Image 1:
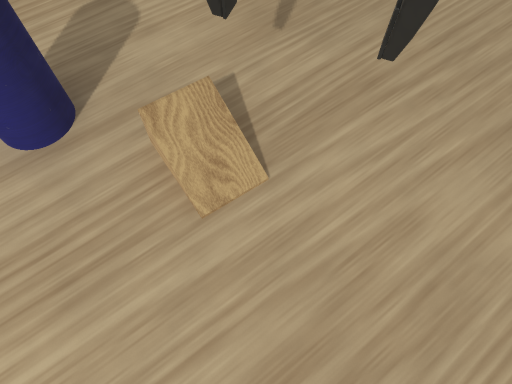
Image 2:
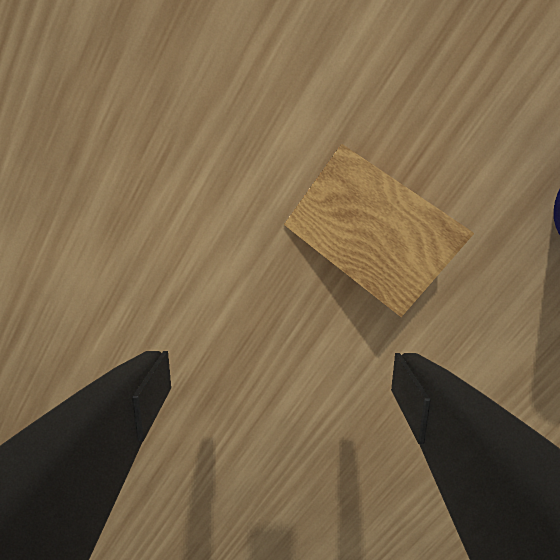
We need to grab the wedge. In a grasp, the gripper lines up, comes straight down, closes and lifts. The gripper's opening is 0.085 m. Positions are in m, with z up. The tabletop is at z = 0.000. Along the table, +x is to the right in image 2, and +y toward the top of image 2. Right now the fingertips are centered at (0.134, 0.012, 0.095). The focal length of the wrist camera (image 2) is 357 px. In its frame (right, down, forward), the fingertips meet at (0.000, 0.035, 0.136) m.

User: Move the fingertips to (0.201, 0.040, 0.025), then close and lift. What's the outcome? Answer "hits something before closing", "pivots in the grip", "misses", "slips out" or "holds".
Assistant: slips out
